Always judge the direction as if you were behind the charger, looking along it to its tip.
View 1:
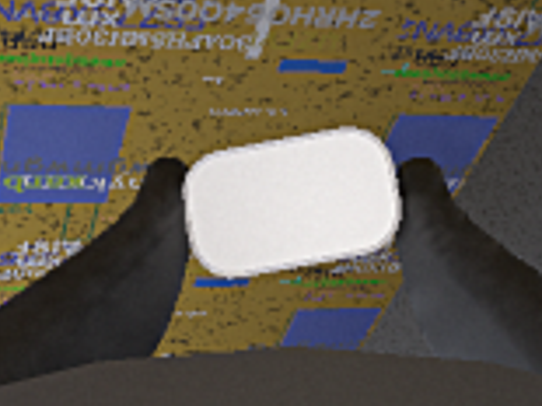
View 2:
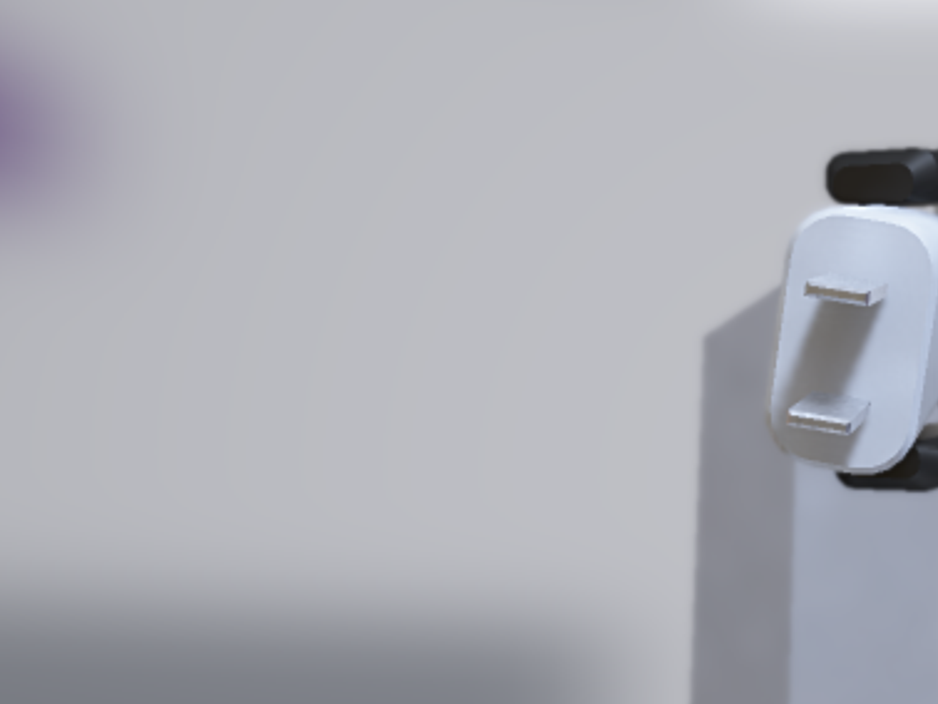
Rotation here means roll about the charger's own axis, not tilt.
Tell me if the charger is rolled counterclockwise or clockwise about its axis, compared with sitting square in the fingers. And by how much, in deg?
Counterclockwise, 10°
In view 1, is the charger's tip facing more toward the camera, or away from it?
Away
